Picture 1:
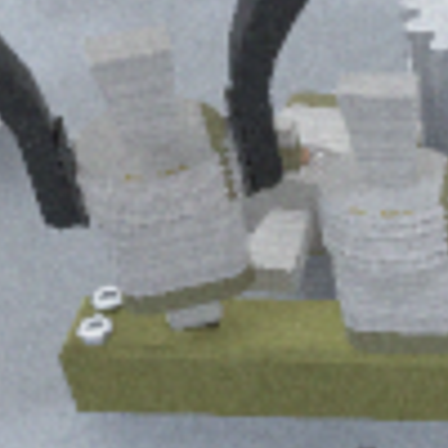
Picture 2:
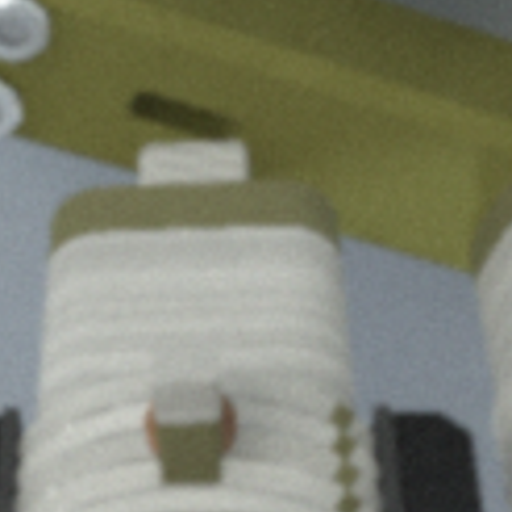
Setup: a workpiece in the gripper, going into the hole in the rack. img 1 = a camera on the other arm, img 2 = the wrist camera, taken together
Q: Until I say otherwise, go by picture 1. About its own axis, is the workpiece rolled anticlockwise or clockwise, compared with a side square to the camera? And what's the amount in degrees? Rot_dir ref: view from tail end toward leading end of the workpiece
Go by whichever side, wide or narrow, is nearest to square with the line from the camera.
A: Hard to tell from this view: somewhere between 26° clockwise and 6° anticlockwise. A closer look or another angle would help.
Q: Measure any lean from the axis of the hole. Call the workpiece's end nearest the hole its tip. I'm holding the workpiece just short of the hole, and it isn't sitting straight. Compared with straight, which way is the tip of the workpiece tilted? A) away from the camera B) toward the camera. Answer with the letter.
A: A
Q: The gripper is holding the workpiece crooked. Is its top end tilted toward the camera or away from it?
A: toward
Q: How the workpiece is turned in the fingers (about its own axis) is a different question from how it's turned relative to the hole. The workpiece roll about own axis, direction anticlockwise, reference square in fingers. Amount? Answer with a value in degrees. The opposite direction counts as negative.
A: 2
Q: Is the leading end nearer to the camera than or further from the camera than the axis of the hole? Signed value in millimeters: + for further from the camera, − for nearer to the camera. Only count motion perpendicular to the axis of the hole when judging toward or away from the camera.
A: -2
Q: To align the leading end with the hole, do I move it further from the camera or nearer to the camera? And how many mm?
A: 2 mm further
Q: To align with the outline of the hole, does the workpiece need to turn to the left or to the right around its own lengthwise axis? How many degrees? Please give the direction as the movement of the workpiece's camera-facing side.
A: 23° left
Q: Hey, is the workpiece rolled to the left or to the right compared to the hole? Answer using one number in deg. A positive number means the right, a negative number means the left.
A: 23
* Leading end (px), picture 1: (196, 320)
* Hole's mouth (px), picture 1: (193, 322)
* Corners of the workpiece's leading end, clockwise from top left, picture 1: (170, 322), (221, 310), (223, 319), (172, 331)
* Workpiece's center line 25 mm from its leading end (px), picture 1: (167, 203)
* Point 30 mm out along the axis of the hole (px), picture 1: (152, 164)
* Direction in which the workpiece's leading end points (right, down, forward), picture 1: [-0.03, 0.65, 0.76]
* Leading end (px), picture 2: (193, 152)
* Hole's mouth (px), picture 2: (185, 122)
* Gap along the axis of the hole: 1 mm
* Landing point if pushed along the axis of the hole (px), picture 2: (193, 140)
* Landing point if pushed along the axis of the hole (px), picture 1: (198, 328)
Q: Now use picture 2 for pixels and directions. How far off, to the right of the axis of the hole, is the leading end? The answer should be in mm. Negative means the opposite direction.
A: 1
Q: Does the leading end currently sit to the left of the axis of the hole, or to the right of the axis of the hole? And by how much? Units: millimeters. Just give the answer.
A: 1 mm right
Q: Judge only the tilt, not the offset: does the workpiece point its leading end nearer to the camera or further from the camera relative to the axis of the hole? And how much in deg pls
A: 7° nearer
